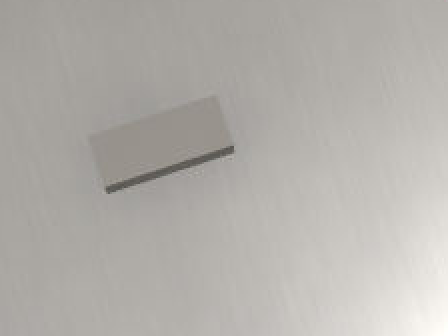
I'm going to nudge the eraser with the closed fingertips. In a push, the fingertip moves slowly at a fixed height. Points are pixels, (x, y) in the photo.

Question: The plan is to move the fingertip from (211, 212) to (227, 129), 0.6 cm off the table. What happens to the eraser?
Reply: It slides, and turns counterclockwise by about 30° (seen from above).
